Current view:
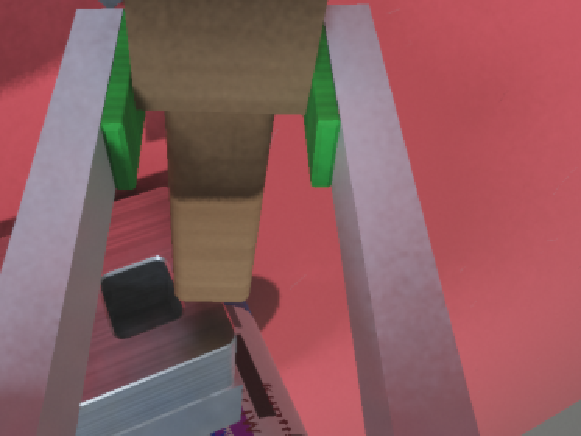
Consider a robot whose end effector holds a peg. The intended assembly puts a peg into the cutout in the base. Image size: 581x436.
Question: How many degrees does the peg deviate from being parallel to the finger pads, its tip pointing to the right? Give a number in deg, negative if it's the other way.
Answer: -4
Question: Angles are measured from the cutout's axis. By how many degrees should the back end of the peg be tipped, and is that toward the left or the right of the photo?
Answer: 2°, toward the left.
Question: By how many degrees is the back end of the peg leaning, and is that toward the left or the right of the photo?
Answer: 2°, toward the right.
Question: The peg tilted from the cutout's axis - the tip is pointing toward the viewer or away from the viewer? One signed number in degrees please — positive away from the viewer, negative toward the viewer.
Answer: 2
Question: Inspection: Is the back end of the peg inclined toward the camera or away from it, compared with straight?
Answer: The back end is inclined 2° toward the camera.
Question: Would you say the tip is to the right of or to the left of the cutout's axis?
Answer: Right
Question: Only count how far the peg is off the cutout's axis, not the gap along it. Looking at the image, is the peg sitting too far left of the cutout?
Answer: No
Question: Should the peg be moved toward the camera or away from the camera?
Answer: away from the camera
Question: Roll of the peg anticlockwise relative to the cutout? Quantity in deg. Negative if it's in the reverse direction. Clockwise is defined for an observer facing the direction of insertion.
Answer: -23
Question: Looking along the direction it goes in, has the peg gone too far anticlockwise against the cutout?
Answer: No
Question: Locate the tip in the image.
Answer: [212, 267]
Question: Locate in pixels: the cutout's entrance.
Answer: [140, 295]
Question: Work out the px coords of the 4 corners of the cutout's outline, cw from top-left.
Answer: [97, 278], [163, 255], [185, 313], [116, 340]
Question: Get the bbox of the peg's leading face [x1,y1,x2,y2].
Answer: [173, 234, 249, 302]
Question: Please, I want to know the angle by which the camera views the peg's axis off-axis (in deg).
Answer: 28°
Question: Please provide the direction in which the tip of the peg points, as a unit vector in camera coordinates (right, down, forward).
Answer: [-0.04, 0.66, 0.75]
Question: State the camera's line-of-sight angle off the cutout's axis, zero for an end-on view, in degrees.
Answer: 28°
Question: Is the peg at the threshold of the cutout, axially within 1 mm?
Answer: No
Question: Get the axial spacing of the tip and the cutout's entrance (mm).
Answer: 11 mm
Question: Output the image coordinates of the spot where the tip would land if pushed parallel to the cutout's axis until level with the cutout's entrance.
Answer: [213, 296]
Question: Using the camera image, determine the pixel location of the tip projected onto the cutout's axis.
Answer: [135, 266]
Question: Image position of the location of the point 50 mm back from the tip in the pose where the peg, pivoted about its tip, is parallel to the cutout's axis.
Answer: [207, 66]
